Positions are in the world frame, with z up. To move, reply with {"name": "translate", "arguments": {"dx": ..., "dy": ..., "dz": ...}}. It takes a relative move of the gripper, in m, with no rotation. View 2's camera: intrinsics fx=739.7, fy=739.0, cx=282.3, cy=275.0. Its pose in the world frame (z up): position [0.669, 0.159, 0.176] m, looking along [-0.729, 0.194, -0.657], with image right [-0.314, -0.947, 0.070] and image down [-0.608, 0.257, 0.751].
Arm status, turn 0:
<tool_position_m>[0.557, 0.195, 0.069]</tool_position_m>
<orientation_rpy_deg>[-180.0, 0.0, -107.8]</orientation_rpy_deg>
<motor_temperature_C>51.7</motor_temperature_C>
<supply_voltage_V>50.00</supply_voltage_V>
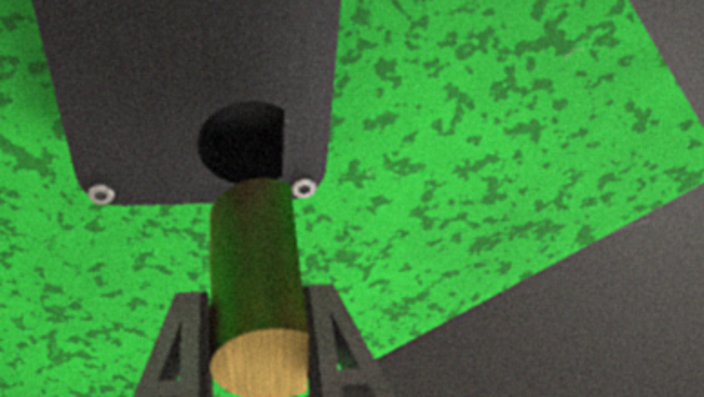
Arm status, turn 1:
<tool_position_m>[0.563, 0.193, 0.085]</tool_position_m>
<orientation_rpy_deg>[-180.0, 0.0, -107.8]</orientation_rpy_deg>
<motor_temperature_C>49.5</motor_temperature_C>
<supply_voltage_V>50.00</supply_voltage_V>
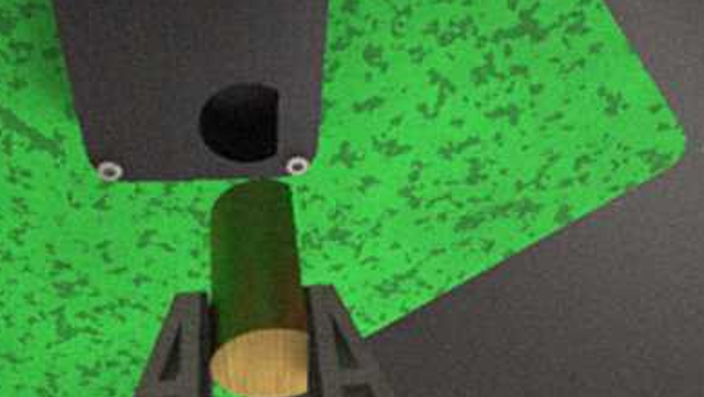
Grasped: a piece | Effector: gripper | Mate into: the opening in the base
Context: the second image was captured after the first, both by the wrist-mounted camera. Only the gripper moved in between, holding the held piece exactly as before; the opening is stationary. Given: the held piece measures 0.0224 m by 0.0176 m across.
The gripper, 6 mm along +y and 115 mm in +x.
{"name": "translate", "arguments": {"dx": 0.115, "dy": 0.006, "dz": 0.000}}
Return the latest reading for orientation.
[-180.0, 0.0, -107.8]
